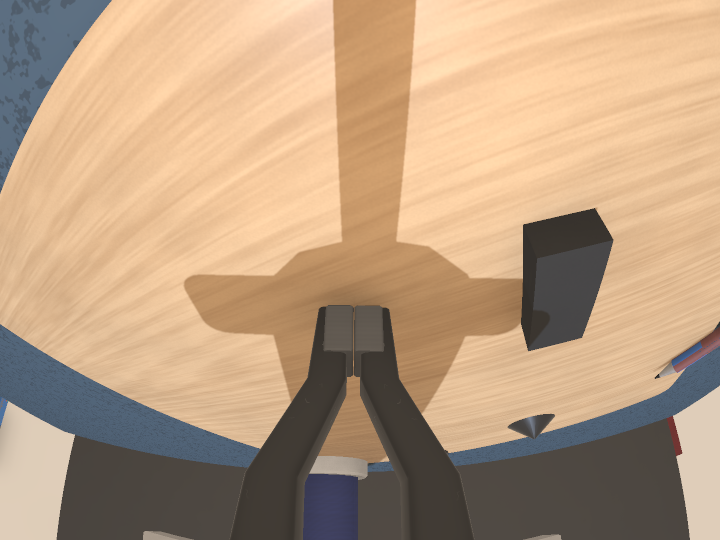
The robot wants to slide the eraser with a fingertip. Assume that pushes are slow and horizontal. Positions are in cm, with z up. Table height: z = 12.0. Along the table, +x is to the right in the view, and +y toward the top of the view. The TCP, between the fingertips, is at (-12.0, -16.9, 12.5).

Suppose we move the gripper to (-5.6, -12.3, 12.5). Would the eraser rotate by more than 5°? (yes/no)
yes

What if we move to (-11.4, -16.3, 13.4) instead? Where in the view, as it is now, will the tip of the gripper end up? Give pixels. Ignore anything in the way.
(370, 337)

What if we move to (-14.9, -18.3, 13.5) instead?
(276, 363)

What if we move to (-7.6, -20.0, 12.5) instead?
(456, 357)

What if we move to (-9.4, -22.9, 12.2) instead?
(408, 377)

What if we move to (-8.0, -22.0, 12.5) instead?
(438, 375)

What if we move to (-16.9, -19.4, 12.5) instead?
(238, 350)

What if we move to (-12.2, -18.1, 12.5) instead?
(347, 338)
